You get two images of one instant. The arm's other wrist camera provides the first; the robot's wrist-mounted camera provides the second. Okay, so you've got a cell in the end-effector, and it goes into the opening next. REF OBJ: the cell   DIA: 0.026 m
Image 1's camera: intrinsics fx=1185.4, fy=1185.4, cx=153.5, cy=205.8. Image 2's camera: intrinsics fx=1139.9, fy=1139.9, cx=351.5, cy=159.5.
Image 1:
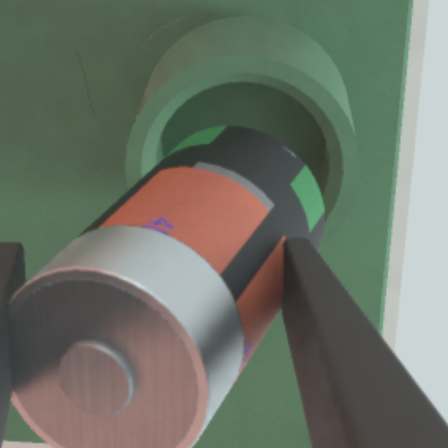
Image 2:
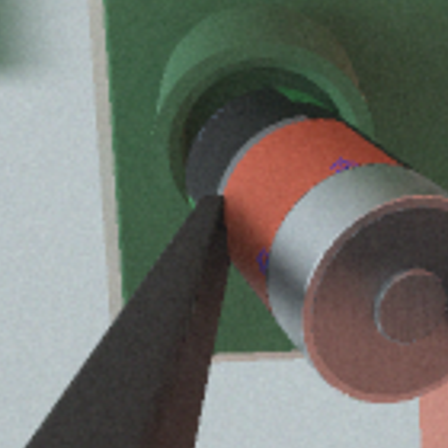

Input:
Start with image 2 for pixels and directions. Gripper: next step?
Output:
Tilt the cell's rear end 16.7 deg left, pivoting on its tip. Shift the cell 1.5 mm away from the camera. Then guide it straight in.
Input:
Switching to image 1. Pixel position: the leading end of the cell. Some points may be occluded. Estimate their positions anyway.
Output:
(238, 209)
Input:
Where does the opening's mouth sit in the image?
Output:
(241, 170)
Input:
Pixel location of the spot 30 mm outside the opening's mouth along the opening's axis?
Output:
(236, 246)
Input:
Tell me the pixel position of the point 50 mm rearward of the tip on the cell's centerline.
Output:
(98, 375)
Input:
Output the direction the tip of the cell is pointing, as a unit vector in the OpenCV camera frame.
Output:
[0.37, -0.37, 0.85]
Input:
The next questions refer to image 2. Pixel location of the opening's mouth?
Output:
(264, 150)
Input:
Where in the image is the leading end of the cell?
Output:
(267, 169)
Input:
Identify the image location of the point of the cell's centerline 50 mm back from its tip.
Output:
(407, 303)
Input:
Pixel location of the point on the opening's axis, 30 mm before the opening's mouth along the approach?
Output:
(272, 224)
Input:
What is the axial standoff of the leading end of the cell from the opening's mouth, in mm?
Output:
12.6 mm
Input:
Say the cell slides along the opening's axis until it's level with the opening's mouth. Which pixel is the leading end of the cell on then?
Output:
(265, 141)
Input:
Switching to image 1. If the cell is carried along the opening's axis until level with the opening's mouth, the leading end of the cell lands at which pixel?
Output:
(240, 179)
